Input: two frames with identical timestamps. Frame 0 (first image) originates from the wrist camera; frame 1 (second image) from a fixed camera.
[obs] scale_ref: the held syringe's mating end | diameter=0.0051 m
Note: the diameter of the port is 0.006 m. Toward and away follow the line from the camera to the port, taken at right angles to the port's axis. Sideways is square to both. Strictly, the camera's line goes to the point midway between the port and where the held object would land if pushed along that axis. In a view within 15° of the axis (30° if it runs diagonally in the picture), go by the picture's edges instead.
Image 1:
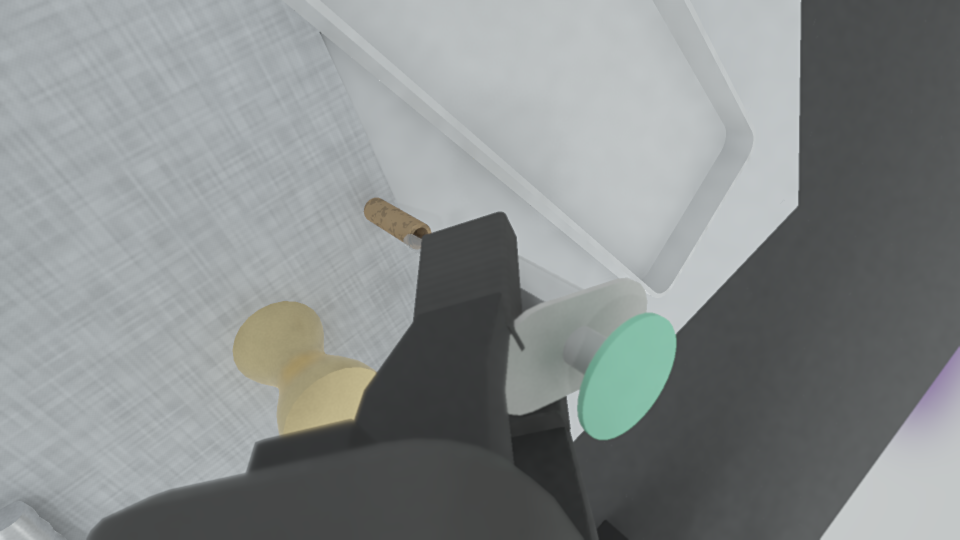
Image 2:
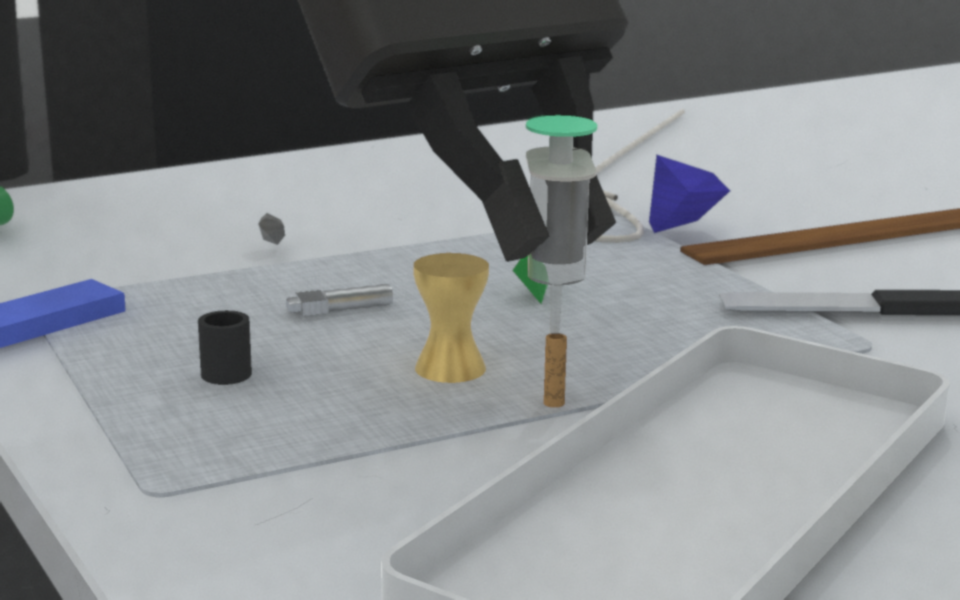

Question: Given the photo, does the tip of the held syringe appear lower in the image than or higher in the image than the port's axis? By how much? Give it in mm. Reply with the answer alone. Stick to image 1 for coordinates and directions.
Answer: 2.7 mm lower
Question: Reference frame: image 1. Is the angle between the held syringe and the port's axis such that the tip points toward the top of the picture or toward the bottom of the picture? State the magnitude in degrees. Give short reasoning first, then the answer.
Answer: Tip at (409, 240)
50 mm back along its center line: (513, 304)
If it were straight, that would be at (513, 304)
The difference has a component of 0.0 px toward the bottom of the picture
At about 4.04 px/mm, that's 0.0 / 4.04 = 0.0 mm
Its back end leans asin(0.0 / 50) = 0° that way
Answer: 0°
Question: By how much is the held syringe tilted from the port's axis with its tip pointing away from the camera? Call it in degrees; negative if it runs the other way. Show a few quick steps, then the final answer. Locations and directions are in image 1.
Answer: If it were straight, the held syringe would be seen about 37° from end-on
It's seen about 37° from end-on
Its back end leans 37 - 37 = 0°
Answer: 0
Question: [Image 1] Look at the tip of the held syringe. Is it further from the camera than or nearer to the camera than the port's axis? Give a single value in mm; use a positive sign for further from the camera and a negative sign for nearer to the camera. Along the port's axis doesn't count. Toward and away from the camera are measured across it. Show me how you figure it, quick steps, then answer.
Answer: Image 1: tip at (409, 240), port at (420, 236)
Image 2: tip at (554, 332), port at (556, 336)
Let g be the gap along the axis, d the offset away from image 1's camera, and s the offset downward in image 1
s ≈ 2.7 mm
In image 1 it looks -2.4 mm out along the axis: 0.61 g + 0.79 d - 0.01 s = -2.4
In image 2 it looks 1.6 mm out along the axis: 0.93 g - 0.32 d + 0.19 s = 1.6
Solving: g = 0.1 mm, d = -3.1 mm
Answer: -3.1
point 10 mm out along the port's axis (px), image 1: (437, 247)
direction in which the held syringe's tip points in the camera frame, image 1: [-0.60, -0.36, 0.71]
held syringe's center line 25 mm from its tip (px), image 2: (556, 274)
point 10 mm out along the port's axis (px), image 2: (557, 313)
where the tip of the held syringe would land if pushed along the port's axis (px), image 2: (554, 332)
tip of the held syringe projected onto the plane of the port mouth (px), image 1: (408, 239)
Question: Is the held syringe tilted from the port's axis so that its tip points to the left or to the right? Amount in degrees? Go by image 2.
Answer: 0°
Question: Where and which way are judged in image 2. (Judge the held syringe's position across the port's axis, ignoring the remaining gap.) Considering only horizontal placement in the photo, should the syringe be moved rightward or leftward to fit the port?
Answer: It should be moved rightward.
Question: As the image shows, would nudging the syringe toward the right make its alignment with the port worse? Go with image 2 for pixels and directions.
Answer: No
